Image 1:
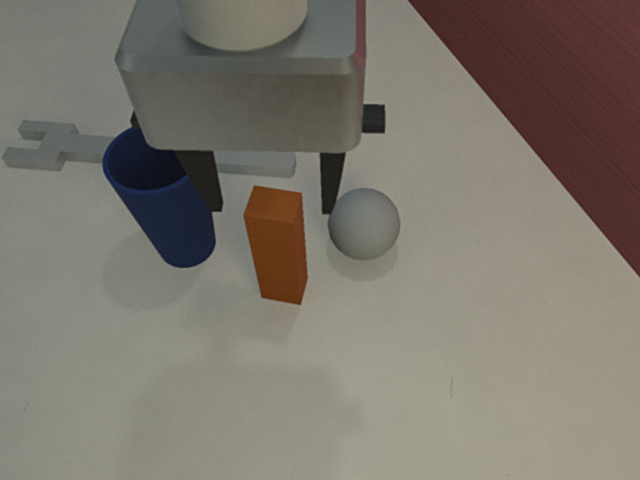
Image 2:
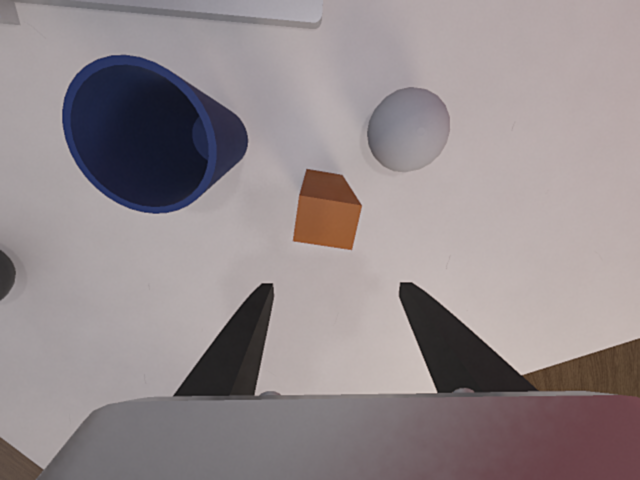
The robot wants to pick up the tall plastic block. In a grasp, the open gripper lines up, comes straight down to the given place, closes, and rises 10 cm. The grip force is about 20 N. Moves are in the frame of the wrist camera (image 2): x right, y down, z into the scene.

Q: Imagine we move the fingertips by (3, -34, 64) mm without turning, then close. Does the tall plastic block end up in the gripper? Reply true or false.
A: true

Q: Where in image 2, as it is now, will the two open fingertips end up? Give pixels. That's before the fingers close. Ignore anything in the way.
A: (294, 223) and (376, 222)

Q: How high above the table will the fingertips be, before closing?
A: 60 mm

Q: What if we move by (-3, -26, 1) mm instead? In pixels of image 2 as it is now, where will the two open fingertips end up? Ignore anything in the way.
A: (268, 231) and (392, 231)

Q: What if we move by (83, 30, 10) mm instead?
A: (448, 348) and (562, 347)

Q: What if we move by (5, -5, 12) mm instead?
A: (289, 275) and (403, 274)

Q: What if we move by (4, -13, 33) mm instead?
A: (290, 255) and (388, 255)
